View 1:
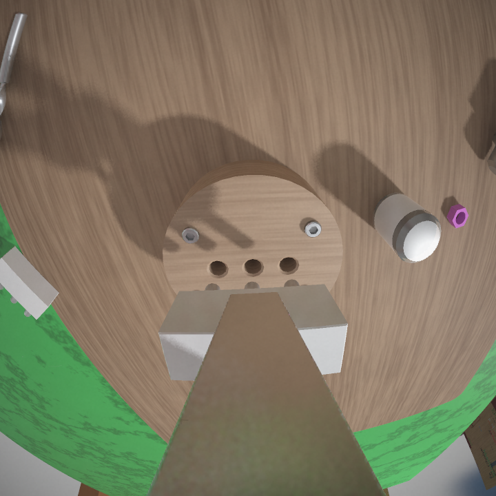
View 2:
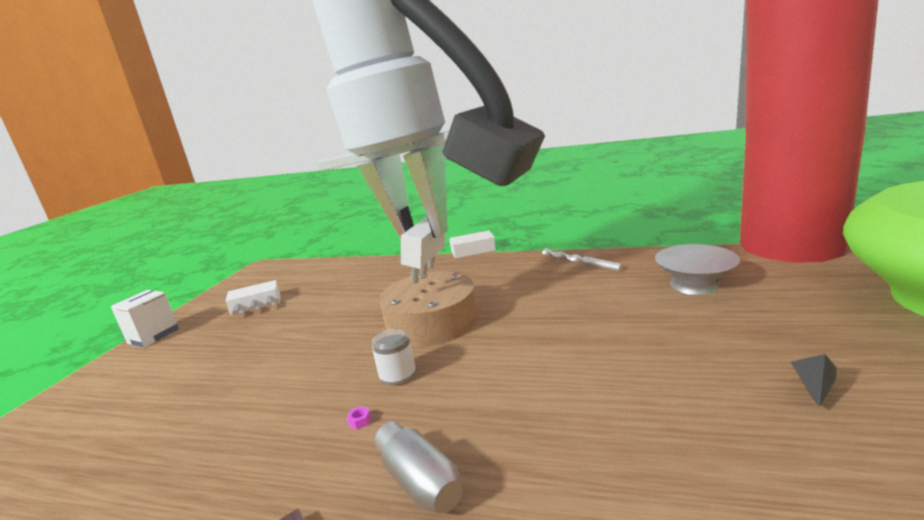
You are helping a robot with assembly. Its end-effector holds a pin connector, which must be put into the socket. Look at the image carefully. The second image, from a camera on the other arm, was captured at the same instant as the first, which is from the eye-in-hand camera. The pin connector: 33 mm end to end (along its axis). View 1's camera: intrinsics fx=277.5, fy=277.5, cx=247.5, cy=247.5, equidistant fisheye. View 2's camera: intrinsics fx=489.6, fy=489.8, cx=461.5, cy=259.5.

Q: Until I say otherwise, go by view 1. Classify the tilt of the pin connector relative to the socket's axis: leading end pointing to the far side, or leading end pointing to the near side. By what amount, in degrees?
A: 12° to the far side
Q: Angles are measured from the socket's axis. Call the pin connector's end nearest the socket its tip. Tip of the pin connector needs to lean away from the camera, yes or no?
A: No
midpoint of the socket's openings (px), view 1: (252, 267)
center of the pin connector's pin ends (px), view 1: (252, 288)
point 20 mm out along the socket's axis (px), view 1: (254, 307)
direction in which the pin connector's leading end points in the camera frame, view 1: [0.00, -0.29, 0.96]
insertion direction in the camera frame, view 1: [-0.01, -0.49, 0.87]
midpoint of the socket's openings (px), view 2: (425, 290)
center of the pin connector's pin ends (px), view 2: (423, 273)
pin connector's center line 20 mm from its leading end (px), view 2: (424, 245)
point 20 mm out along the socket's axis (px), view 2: (420, 262)
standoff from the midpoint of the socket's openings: 11.5 mm
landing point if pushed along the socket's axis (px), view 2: (426, 289)
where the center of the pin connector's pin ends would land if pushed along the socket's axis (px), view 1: (251, 267)
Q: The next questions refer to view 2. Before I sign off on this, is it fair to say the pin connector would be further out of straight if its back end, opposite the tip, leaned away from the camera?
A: No
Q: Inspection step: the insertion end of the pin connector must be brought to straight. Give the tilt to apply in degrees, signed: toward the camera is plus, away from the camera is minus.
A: 6°
